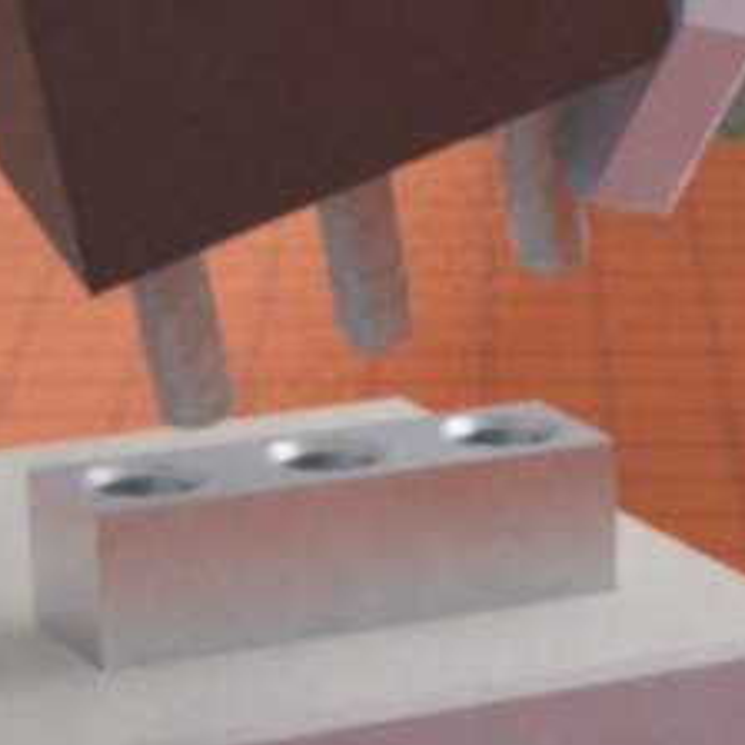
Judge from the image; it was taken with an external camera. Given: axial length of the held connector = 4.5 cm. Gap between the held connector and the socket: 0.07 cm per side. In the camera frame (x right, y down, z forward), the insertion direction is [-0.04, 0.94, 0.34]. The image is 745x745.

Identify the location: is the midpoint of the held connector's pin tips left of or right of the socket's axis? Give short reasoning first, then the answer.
Leading end at (375,323), socket at (326,454)
Gap along the axis ≈ 9.8 mm
Pushed straight in, it lands at (380,479)
Its miss has a component of 52.4 px right
Scale that way ≈ 16.43 px/mm
Offset = 52.4 / 16.43 = 3.2 mm
Final answer: right

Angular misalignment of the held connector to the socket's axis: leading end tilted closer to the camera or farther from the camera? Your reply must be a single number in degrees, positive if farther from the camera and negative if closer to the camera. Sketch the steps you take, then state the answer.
If it were straight, the held connector would be seen about 76° from end-on
It's seen about 45° from end-on
Its upper end leans 76 - 45 = 31° closer to the camera, so its leading end points farther from the camera
Final answer: +31

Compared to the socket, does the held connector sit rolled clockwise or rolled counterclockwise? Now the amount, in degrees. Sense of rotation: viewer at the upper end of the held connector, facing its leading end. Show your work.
Across its leading end, its midline runs from (162,416) to (580,234)
Matched to the socket, that would run from (163,417) to (580,233)
So it's rolled about 0°
Final answer: 0 degrees

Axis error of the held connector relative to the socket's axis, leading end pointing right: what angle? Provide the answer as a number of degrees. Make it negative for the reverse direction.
+6

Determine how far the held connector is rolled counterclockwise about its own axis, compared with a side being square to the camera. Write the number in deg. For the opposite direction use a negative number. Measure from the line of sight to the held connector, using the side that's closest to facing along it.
+21

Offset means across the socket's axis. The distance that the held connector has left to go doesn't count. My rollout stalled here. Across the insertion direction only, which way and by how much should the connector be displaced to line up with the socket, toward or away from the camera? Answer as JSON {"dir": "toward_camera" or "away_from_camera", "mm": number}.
{"dir": "away_from_camera", "mm": 5.9}
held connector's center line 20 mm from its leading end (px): (332,77)
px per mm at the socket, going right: 16.3
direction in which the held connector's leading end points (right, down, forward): [-0.03, 0.62, 0.79]
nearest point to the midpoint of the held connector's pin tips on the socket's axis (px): (322,300)
